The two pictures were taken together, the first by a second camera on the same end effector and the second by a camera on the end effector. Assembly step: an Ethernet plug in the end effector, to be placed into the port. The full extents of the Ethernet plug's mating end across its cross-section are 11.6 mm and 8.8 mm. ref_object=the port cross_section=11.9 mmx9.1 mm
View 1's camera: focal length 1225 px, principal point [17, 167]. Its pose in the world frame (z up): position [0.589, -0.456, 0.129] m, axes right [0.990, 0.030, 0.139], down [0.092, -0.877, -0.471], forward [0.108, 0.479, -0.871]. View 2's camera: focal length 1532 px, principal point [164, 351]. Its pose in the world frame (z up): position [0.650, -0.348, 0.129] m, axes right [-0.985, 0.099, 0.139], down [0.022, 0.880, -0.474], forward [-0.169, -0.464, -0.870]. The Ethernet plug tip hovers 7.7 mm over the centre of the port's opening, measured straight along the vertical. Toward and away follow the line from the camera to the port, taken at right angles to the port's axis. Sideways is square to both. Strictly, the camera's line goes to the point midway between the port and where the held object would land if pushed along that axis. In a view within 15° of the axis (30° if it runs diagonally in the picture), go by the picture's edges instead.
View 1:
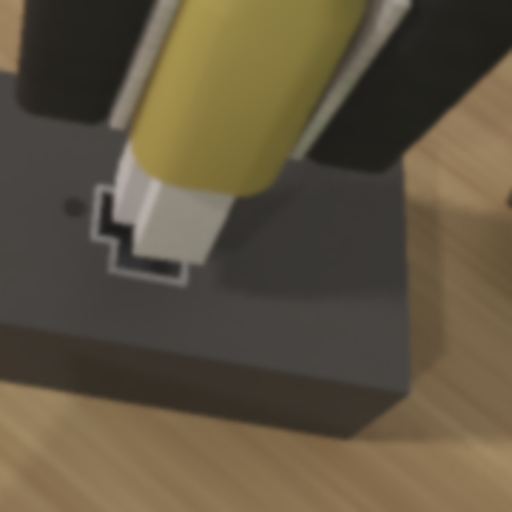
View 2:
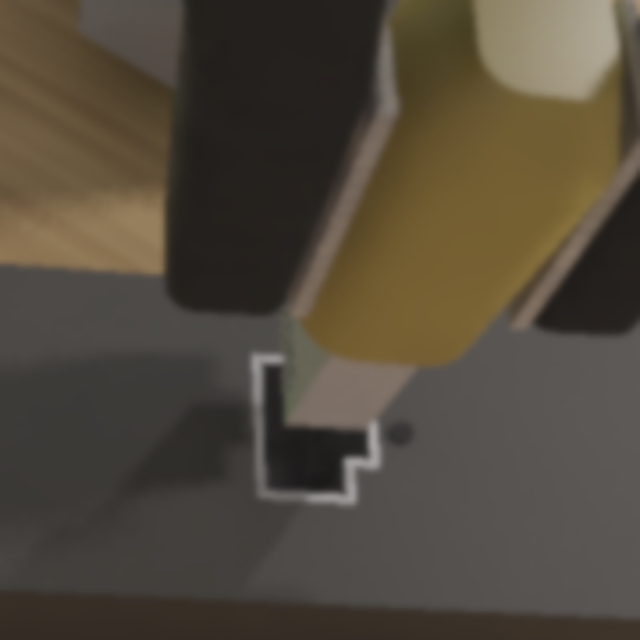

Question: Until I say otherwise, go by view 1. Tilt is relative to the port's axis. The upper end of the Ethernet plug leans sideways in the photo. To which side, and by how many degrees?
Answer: Left, 4°
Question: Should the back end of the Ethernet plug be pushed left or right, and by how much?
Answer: Right, 4°
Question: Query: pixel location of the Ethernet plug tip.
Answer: [170, 208]
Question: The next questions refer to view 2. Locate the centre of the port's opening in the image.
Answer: [303, 427]
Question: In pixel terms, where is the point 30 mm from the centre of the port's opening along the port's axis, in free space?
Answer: [402, 231]
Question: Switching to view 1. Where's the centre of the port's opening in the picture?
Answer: [152, 222]
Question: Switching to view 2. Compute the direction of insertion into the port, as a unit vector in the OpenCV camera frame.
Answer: [-0.14, 0.47, 0.87]
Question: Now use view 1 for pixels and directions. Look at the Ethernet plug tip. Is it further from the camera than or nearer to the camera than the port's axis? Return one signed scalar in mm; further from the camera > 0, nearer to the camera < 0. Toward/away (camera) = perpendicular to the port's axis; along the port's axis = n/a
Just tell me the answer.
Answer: -2.0
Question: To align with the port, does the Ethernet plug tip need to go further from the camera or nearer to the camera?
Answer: Further
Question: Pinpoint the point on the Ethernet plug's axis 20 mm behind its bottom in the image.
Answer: [218, 89]
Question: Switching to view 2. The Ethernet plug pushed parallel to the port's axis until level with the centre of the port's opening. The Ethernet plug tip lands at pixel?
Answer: [300, 403]
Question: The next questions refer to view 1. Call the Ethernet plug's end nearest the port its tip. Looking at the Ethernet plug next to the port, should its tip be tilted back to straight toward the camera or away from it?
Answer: Its tip should be tilted back away from the camera.
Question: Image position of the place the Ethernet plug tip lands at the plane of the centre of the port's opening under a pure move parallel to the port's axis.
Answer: [151, 241]
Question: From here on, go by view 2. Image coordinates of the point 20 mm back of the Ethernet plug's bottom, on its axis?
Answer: [403, 238]
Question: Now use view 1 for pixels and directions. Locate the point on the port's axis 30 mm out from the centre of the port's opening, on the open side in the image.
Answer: [236, 66]
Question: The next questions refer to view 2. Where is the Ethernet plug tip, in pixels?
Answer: [321, 360]
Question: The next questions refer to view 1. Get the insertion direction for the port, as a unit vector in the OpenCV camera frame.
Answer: [-0.14, 0.47, 0.87]
